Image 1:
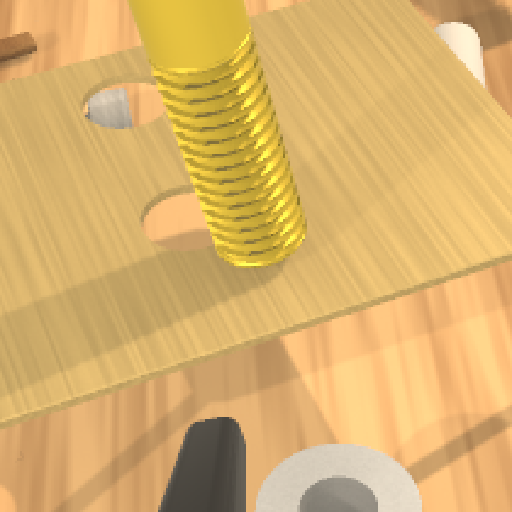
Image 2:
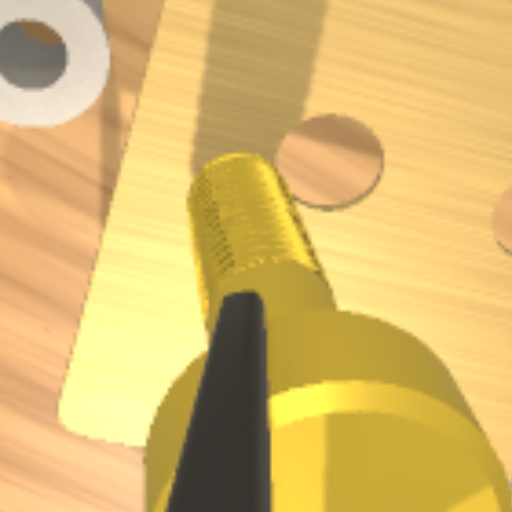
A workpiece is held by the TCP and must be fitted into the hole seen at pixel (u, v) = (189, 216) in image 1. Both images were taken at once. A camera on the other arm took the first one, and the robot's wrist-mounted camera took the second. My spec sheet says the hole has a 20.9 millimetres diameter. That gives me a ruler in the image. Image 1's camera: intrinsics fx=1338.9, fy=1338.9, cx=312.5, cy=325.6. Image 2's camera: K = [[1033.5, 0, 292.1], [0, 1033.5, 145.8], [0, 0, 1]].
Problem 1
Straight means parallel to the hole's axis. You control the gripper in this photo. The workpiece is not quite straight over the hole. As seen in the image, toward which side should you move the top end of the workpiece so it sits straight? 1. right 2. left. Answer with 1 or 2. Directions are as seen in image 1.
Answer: 1
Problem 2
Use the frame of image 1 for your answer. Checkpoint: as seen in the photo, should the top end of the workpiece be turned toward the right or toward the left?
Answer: right
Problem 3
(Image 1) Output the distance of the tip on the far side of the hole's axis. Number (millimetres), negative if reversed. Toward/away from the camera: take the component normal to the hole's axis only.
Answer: -12
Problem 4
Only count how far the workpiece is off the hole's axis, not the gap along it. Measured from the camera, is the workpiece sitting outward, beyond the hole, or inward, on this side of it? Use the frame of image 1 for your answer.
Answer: Inward
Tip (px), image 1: [261, 236]
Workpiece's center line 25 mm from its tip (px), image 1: [231, 143]
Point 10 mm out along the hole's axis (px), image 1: [184, 180]
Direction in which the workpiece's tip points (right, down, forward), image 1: [0.20, 0.67, 0.72]
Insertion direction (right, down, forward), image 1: [0.04, 0.69, 0.72]
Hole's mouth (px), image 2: [330, 163]
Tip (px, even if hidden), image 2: [237, 199]
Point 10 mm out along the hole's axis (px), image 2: [334, 188]
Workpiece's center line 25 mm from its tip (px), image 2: [252, 252]
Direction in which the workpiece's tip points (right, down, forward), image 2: [-0.15, -0.31, 0.94]
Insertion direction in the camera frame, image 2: [-0.05, -0.44, 0.90]
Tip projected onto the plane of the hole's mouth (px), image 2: [237, 192]
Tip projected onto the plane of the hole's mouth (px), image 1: [262, 246]
